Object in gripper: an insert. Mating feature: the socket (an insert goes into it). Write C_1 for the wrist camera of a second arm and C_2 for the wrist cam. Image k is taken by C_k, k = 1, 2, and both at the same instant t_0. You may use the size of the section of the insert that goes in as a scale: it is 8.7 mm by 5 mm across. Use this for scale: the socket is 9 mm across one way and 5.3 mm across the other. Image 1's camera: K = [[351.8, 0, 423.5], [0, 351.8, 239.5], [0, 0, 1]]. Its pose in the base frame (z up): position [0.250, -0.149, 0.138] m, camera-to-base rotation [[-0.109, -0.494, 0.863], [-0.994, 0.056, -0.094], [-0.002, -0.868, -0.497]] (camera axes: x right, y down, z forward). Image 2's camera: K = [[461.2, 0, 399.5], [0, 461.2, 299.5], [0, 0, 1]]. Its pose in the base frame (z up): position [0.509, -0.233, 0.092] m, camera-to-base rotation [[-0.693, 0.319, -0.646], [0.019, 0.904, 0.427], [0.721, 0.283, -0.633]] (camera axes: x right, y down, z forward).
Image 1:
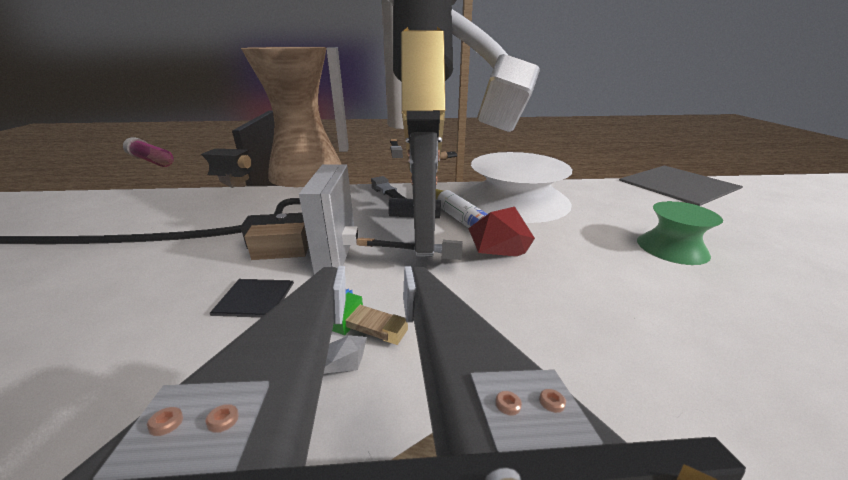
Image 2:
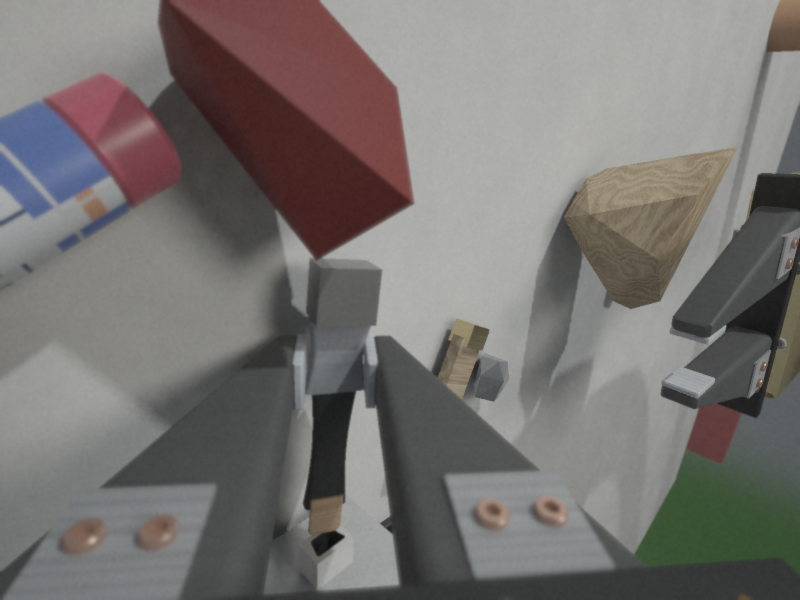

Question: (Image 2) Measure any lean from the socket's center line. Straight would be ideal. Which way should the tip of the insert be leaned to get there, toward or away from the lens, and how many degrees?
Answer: Away from the lens, 6°
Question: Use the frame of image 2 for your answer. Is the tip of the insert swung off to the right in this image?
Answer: No.
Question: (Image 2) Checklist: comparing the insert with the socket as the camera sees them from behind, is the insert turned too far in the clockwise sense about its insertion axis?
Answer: Yes
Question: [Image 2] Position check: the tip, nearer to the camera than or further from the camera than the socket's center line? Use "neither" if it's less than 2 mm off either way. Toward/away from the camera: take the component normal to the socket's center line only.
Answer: further
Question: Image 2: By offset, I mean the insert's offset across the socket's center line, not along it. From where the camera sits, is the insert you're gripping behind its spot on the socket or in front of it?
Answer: Behind
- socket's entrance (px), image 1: [356, 235]
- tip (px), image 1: [357, 241]
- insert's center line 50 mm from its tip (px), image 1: [429, 247]
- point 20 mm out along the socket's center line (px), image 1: [386, 235]
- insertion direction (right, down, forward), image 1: [-1.00, 0.00, 0.00]
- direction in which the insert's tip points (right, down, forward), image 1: [-0.99, -0.08, 0.09]
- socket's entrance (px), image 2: [326, 540]
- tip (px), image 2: [322, 526]
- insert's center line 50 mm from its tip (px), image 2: [337, 352]
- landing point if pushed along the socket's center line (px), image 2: [322, 528]
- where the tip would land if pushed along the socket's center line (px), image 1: [357, 241]
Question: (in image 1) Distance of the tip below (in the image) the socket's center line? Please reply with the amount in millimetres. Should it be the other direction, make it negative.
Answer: 4
